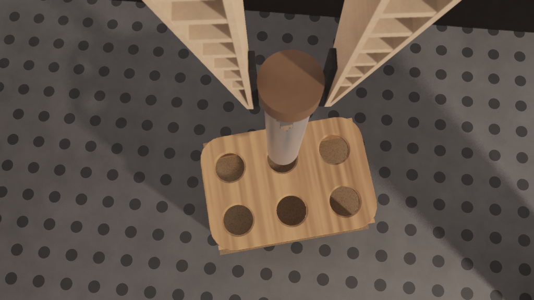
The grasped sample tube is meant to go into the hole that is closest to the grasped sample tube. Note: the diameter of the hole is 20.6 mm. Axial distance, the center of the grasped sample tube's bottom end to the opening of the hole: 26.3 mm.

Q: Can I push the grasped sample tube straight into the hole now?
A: Yes. It's lined up and straight, so guide it straight in.
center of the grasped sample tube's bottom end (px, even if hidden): (282, 149)
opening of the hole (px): (281, 157)
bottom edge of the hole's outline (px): (281, 172)
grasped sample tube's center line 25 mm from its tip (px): (283, 141)
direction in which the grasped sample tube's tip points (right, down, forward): [0.01, 0.19, 0.98]
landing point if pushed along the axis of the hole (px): (281, 157)
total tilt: 0°
